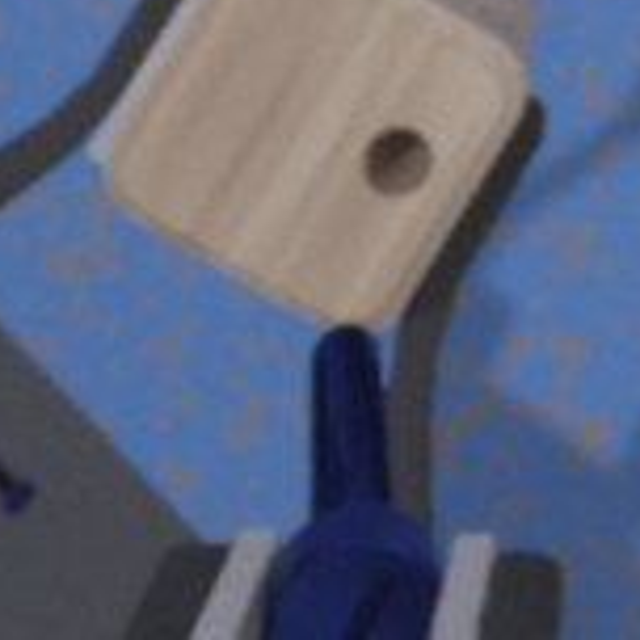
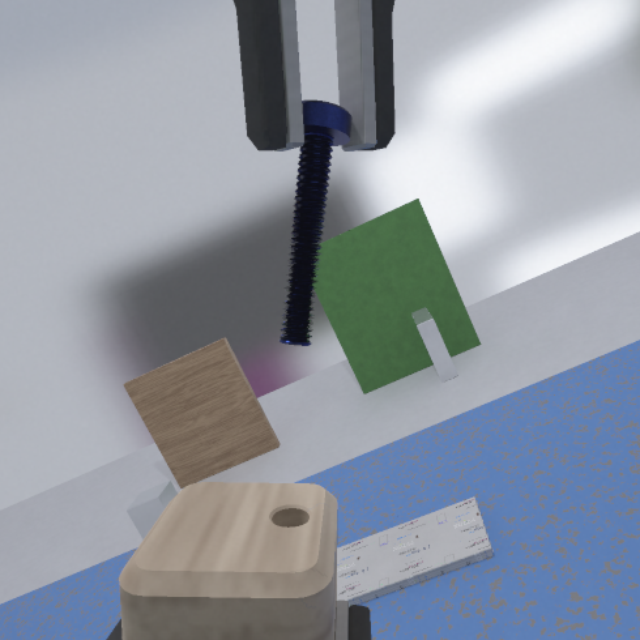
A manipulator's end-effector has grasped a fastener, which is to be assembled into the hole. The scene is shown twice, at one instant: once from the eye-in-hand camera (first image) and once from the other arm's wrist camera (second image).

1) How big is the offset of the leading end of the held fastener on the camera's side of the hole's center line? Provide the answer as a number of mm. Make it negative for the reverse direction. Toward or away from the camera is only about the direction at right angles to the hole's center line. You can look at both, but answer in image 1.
-3
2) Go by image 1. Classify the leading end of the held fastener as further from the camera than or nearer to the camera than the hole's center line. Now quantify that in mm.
further, 3 mm
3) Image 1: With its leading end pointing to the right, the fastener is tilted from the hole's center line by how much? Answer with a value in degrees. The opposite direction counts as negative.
-7.3
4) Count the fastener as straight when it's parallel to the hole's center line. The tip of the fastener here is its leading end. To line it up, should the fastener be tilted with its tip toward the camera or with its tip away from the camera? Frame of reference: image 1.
Tilt it 5.1° with its tip toward the camera.
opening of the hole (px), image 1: (397, 164)
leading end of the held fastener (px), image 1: (345, 356)
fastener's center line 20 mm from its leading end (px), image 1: (350, 495)
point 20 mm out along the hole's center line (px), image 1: (370, 257)
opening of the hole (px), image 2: (290, 515)
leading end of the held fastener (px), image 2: (295, 343)
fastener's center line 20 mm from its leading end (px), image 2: (309, 208)
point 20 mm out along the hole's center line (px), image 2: (290, 395)
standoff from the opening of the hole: 29 mm
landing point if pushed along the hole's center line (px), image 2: (295, 526)
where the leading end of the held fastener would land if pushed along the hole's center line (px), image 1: (390, 201)
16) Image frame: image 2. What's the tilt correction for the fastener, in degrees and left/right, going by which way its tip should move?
6.4° right
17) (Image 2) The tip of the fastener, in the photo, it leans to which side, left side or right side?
left
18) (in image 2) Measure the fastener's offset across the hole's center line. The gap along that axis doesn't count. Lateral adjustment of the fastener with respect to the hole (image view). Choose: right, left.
Left
